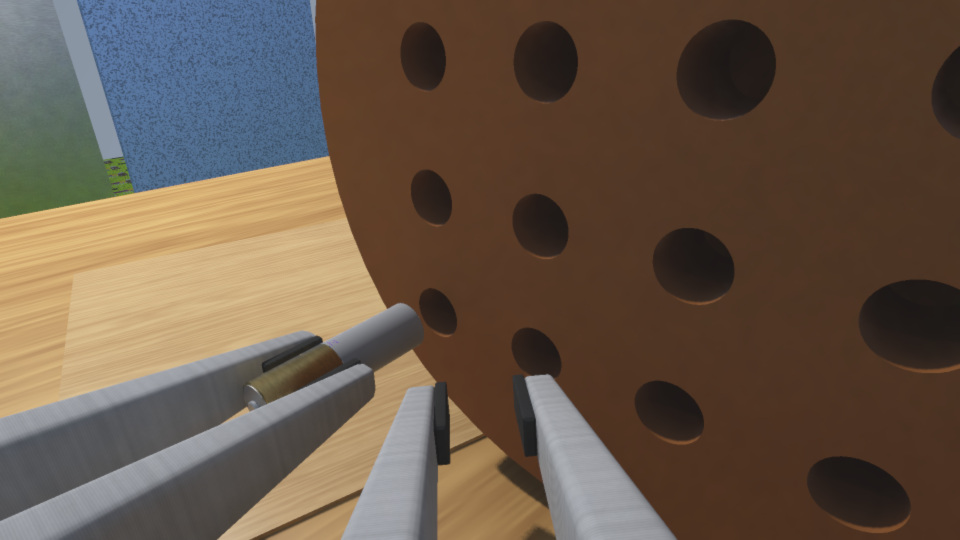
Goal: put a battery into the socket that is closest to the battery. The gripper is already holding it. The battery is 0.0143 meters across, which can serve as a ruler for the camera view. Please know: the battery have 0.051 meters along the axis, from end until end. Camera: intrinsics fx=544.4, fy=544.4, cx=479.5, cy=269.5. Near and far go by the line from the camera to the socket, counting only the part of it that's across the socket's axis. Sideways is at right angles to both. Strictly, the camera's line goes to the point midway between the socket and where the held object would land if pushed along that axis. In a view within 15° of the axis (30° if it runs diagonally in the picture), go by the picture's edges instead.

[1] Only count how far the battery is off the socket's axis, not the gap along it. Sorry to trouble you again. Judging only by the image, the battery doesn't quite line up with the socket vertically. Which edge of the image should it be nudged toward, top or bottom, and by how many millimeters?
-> Bottom, 1 mm
